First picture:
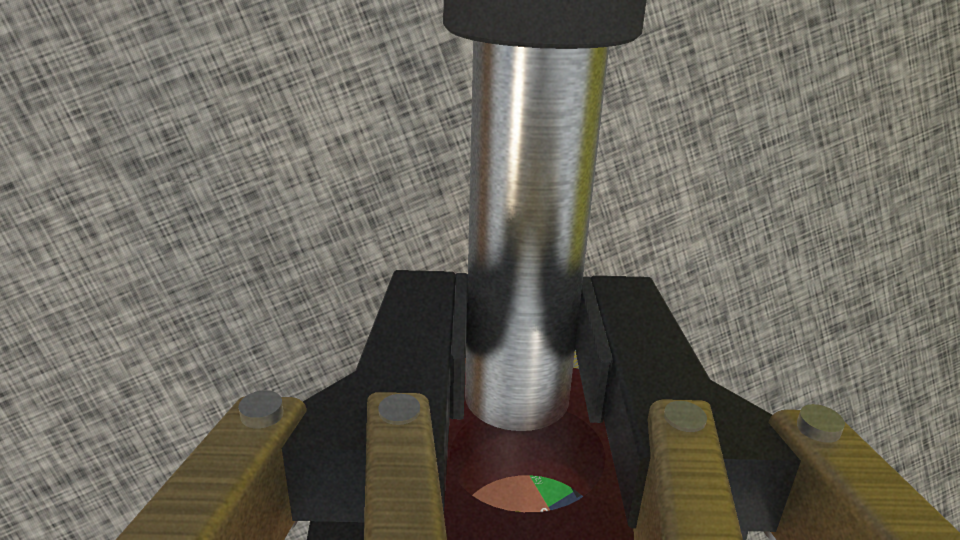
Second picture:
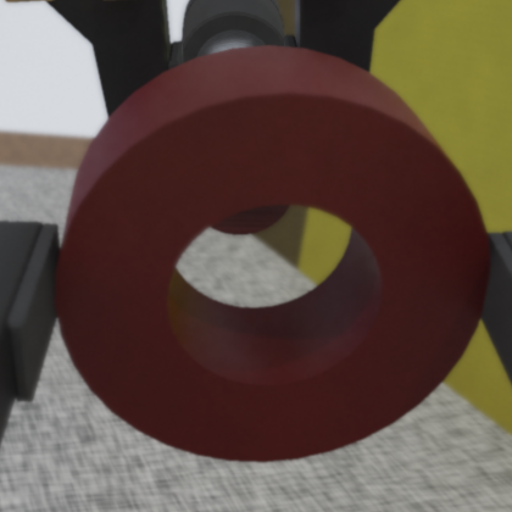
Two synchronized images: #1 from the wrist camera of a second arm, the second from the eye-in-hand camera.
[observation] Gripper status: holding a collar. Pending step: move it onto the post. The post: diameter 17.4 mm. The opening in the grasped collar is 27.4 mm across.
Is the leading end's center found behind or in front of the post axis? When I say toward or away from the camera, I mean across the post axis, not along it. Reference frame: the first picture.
behind
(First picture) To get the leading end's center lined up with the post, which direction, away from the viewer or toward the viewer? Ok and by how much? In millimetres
0.6 mm toward
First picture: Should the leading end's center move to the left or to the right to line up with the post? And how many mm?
2.4 mm left
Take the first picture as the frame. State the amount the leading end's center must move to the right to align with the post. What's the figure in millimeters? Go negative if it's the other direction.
-2.4
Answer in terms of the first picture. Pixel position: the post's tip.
(516, 395)
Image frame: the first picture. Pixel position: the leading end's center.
(526, 452)
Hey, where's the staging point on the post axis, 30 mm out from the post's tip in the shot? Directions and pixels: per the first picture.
(508, 522)
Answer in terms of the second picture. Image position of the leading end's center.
(259, 229)
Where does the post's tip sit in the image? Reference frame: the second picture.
(240, 188)
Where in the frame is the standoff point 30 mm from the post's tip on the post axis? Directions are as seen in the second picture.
(245, 294)
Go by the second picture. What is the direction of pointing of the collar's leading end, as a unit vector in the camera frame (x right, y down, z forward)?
[-0.07, -0.47, 0.88]
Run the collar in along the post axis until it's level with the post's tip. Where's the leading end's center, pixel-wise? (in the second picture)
(255, 189)
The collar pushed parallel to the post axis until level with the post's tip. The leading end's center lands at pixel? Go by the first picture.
(531, 394)
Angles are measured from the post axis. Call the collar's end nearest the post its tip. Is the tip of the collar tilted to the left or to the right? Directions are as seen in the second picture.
The tip is tilted to the left.
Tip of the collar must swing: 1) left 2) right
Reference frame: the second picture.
2
